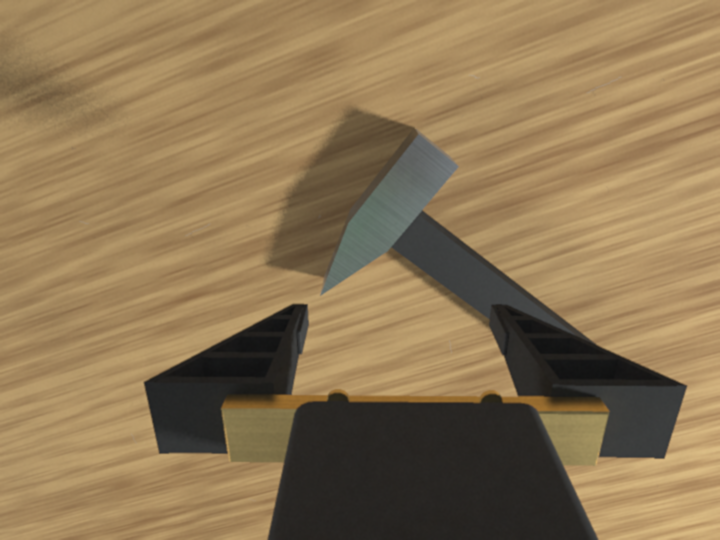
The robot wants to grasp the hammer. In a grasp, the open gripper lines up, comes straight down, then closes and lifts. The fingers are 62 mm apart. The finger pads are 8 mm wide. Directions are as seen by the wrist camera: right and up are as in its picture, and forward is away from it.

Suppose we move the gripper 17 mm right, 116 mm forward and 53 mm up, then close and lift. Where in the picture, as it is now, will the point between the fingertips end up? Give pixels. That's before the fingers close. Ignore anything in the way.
[413, 205]

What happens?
A finger hits the hammer on the way in.
